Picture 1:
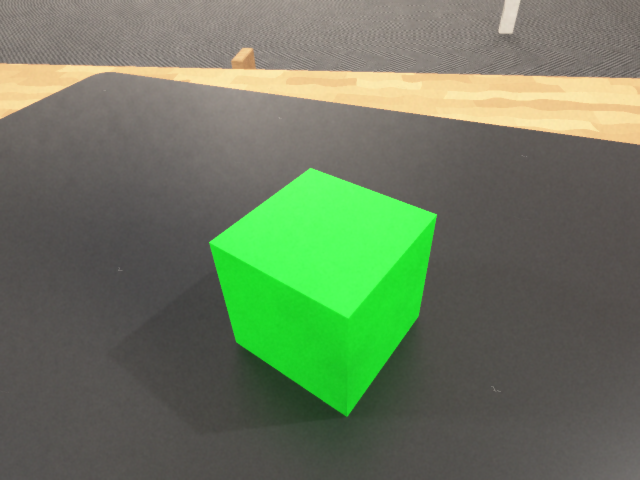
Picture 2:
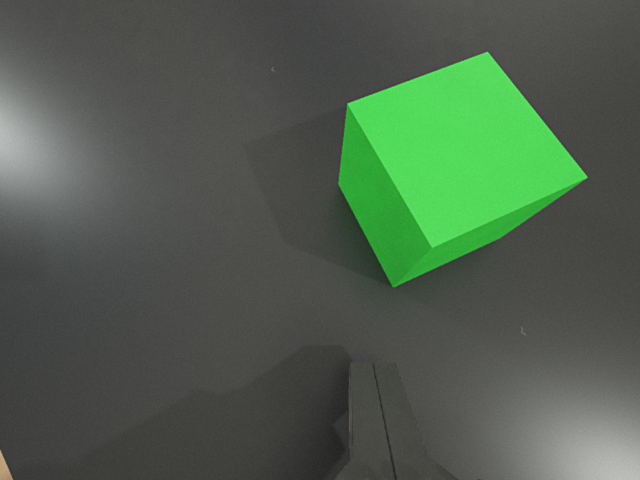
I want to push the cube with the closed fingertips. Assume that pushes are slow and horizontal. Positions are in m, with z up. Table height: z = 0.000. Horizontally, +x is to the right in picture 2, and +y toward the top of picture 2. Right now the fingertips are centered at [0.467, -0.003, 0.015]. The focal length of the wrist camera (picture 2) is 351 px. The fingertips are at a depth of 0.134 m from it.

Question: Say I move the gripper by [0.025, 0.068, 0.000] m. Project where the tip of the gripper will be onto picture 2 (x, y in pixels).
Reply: [418, 218]

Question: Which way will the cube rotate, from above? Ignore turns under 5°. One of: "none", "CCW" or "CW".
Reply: none

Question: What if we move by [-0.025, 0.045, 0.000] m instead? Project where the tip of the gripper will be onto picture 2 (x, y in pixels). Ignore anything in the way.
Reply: [306, 268]

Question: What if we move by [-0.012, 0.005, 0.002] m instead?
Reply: [339, 368]

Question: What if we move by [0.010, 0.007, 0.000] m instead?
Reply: [397, 363]

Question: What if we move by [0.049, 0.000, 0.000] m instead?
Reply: [499, 381]

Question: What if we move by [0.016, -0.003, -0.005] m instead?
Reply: [411, 389]
